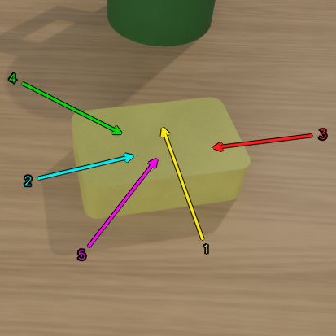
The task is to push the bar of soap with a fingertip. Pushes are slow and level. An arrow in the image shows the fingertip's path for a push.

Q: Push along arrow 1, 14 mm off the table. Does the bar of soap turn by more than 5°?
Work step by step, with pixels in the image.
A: The push goes from (202, 238) to (163, 128).
In the image, it goes mostly up.
The center of mass is at (156, 155).
The push's line passes right of the center of mass.
Pushing up, right of the center of mass, turns it counterclockwise.
Answer: Yes
